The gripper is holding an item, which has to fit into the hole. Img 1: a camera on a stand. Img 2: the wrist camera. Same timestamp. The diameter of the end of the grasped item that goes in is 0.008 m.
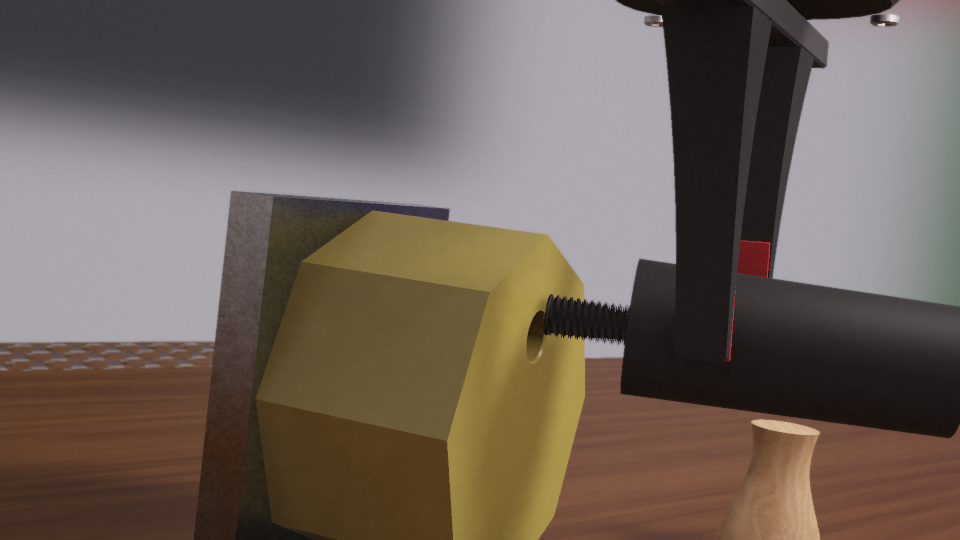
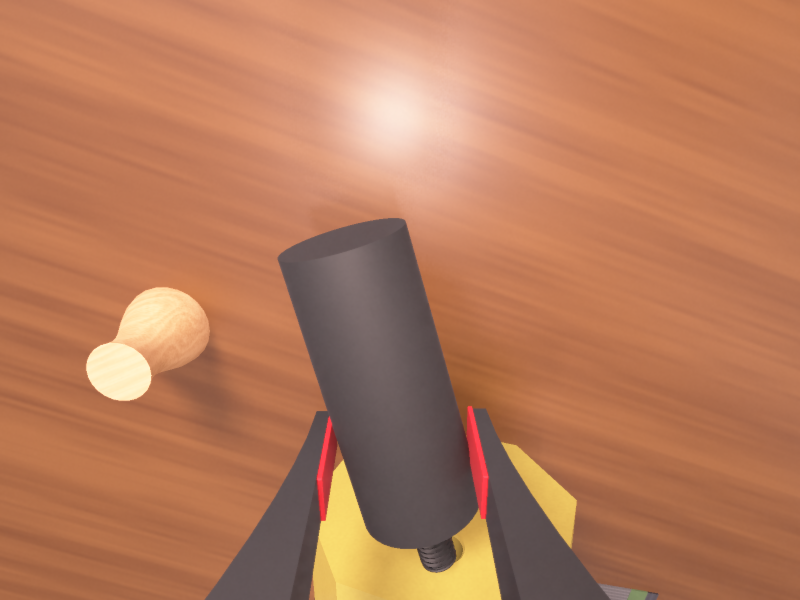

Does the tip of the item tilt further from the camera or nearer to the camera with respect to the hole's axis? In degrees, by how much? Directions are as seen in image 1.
Nearer, 13.7°
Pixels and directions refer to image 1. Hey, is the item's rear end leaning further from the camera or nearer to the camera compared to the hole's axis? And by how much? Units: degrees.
Further, 13.7°
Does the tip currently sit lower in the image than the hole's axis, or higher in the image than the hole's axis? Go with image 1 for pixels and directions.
Higher
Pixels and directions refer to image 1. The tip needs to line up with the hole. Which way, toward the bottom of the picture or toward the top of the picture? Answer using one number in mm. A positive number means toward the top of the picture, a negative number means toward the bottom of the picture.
-4.5
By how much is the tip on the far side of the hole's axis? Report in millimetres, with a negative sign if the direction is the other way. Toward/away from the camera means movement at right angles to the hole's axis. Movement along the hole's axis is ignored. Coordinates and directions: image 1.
+0.5
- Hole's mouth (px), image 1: [536, 337]
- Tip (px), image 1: [547, 314]
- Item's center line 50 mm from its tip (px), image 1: [823, 353]
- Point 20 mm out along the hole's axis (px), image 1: [640, 355]
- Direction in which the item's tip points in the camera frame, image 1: [-0.98, -0.13, 0.18]
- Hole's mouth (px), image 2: [442, 546]
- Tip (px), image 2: [439, 558]
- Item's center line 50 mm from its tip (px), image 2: [376, 354]
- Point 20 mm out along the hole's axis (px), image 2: [443, 471]
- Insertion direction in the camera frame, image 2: [0.02, 0.95, 0.32]
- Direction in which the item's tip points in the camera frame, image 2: [0.26, 0.91, 0.31]
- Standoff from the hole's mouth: 1.0 mm
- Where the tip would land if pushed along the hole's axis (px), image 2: [439, 562]
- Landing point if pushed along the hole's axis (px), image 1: [542, 313]
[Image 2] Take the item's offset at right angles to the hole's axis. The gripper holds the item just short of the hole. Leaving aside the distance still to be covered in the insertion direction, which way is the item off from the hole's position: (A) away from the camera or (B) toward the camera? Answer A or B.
B
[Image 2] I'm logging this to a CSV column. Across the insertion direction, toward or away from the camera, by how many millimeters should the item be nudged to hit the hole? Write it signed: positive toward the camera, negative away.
-4.5
